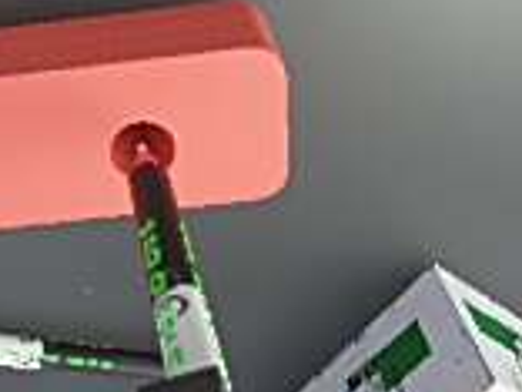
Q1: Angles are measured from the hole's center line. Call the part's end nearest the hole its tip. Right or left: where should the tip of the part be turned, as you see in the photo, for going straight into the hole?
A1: right
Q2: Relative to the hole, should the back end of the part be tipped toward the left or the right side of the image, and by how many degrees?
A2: Toward the left side, 5 degrees
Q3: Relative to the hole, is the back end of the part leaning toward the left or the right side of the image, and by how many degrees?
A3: Toward the right side, 5 degrees
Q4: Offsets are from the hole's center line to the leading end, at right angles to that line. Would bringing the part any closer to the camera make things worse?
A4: Yes
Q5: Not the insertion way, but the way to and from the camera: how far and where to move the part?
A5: 5.2 mm farther from the camera
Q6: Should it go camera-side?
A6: No.
